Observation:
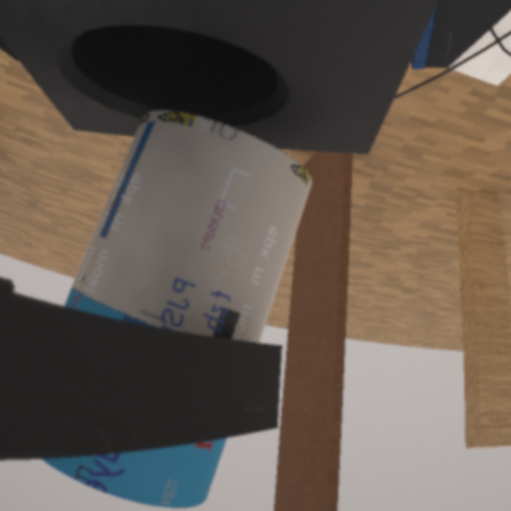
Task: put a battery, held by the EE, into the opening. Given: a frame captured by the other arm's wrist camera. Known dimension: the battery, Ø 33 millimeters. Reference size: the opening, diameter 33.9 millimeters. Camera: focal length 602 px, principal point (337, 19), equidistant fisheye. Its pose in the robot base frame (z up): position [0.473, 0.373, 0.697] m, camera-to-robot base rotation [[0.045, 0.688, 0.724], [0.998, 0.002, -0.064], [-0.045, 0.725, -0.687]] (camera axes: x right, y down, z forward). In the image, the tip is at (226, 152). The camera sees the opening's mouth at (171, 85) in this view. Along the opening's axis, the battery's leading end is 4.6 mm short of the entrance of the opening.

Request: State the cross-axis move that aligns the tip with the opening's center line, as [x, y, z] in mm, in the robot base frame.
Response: [-18.9, -5.2, 4.3]
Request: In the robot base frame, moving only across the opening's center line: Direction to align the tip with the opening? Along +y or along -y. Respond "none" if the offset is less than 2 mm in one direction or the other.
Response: -y
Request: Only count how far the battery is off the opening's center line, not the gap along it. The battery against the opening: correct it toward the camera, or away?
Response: toward the camera
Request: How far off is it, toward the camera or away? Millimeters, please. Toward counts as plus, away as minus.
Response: -17.0 mm
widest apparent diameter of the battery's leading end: 180 px
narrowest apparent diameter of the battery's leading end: 48 px
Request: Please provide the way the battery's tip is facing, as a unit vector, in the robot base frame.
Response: [-0.17, 0.24, -0.95]
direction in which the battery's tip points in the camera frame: [0.28, -0.81, 0.51]
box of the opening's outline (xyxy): [69, 32, 276, 123]
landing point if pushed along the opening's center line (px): (228, 129)
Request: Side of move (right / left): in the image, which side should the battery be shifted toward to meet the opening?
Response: Left
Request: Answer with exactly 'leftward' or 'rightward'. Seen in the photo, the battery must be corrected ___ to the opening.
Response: leftward
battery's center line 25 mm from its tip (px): (178, 280)
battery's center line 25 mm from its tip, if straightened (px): (214, 288)
